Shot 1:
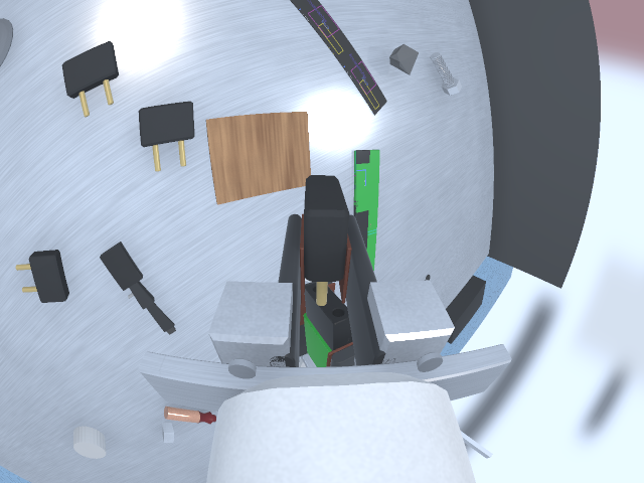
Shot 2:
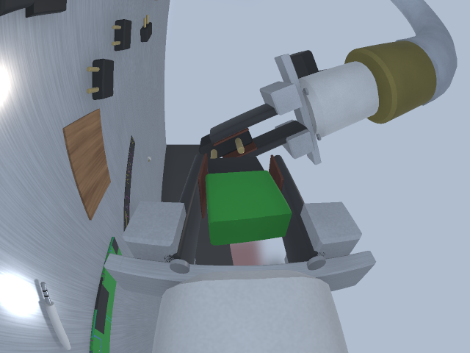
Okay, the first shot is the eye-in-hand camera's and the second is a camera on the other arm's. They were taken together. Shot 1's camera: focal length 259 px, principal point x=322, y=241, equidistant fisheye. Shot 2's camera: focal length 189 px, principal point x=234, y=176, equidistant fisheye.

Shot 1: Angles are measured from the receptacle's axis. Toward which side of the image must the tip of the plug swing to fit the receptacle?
Right
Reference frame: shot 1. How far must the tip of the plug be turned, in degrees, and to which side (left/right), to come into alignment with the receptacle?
3 degrees, right
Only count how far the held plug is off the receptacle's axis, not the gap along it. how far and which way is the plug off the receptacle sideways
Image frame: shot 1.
3.1 mm left
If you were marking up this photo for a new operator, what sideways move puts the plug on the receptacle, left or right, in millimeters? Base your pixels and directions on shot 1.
Right, 3.1 mm
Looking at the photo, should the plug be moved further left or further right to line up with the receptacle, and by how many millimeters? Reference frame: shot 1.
Further right, 3.1 mm
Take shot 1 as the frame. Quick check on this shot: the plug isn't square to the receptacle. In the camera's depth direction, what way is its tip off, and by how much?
Away from the camera, 3°
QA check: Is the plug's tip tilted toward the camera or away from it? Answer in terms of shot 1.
The tip is tilted 3° away from the camera.
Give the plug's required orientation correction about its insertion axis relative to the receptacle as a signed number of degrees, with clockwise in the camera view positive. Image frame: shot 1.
-26°
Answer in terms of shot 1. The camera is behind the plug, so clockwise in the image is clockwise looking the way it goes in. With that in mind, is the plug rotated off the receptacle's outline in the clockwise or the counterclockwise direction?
It's rotated off in the clockwise direction.
